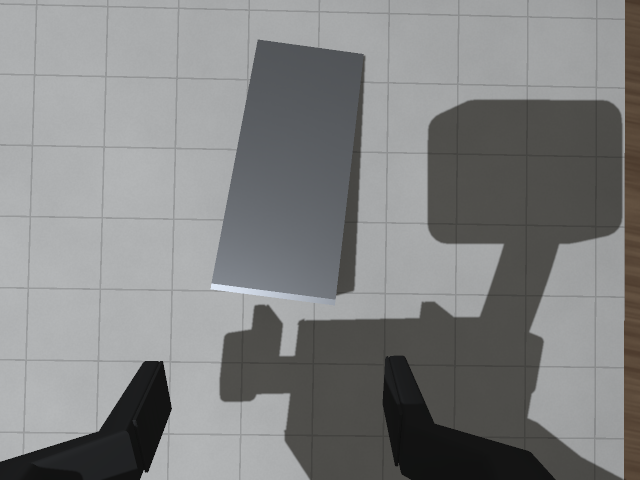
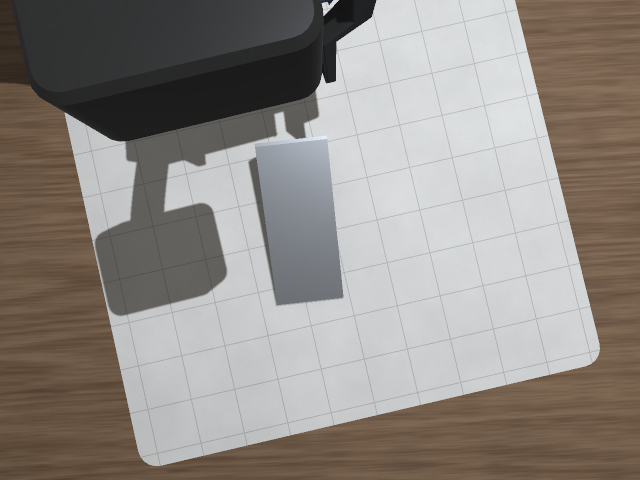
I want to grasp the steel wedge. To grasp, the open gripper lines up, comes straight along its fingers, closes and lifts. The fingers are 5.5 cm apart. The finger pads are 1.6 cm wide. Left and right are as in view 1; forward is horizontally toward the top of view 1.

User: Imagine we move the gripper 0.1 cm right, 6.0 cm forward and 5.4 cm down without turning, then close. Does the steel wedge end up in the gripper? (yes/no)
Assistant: yes

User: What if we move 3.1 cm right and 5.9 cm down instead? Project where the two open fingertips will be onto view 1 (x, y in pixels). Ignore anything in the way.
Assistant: (298, 338) and (440, 335)

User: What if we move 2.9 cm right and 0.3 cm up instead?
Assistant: (281, 388) and (501, 383)

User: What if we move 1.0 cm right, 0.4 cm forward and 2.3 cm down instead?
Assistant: (226, 350) and (405, 346)

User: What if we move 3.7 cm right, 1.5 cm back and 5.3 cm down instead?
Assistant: (312, 381) and (459, 378)
